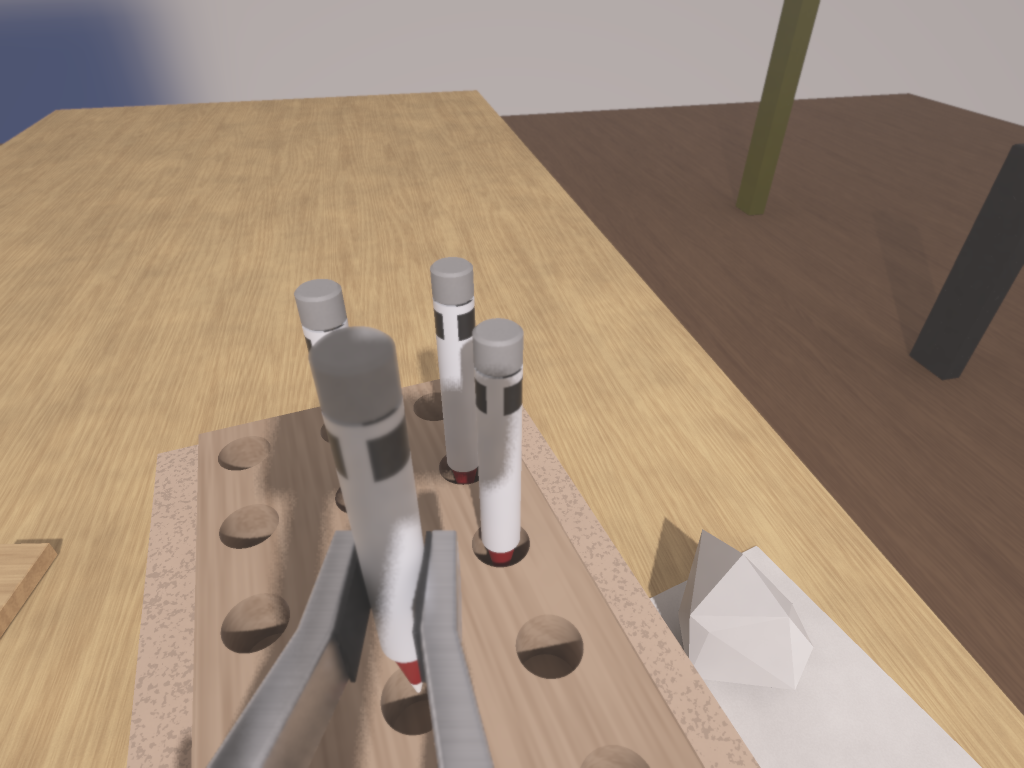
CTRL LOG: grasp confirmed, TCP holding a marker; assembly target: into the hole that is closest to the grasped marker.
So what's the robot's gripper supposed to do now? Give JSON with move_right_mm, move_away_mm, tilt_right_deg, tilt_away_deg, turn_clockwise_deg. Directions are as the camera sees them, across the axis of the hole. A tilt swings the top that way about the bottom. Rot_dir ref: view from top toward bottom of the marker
{"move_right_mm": -0.7, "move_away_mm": 1.9, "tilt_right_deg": 0, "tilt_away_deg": 0, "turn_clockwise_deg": 0}

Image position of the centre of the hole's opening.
[417, 696]

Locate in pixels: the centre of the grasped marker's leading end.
[418, 689]

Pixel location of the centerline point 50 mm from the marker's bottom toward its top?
[398, 588]

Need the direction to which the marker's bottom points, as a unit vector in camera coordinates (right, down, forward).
[0.00, 0.79, 0.61]

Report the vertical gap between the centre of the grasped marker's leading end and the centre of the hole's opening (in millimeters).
7.5 mm

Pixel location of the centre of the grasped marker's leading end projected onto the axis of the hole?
[415, 684]

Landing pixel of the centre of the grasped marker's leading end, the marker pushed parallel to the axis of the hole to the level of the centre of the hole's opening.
[420, 702]

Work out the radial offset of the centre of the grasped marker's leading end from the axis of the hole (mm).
2.0 mm
